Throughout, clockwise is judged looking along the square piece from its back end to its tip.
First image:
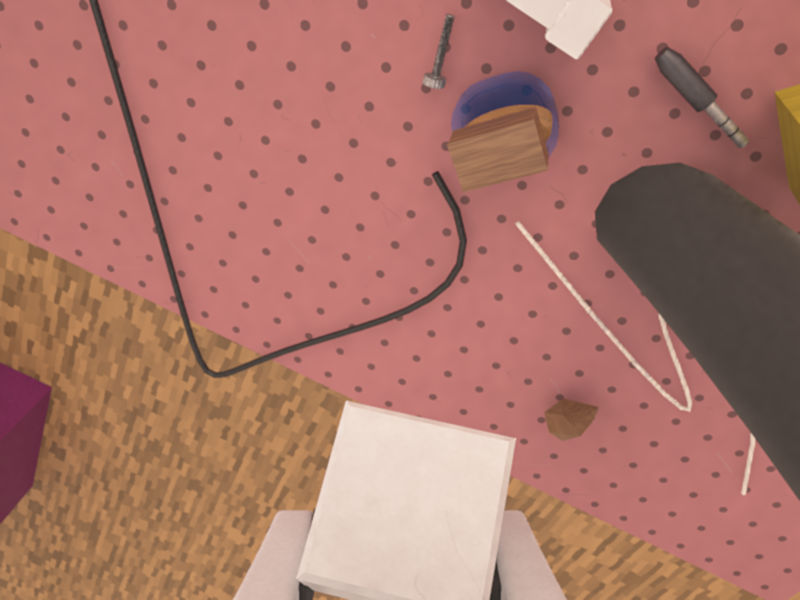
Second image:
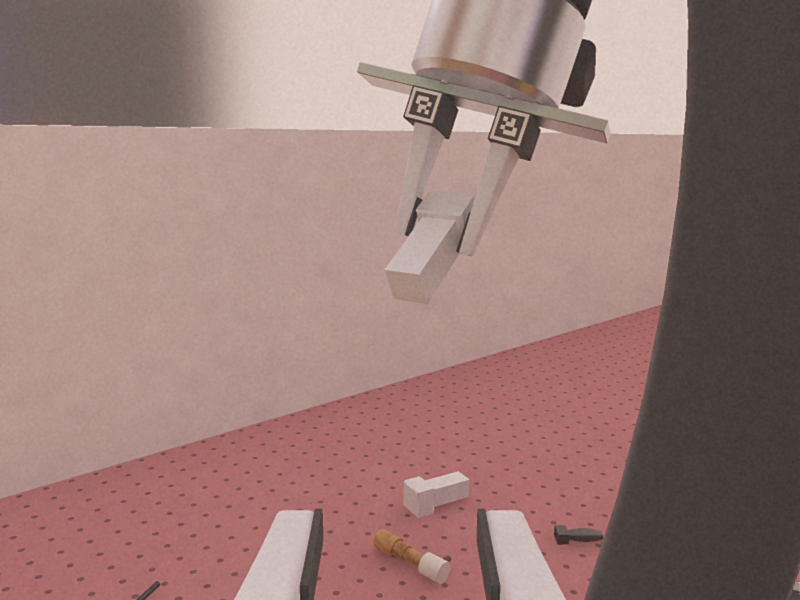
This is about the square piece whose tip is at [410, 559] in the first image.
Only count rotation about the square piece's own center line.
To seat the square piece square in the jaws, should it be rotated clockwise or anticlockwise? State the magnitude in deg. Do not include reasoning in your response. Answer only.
Anticlockwise, 13.2°
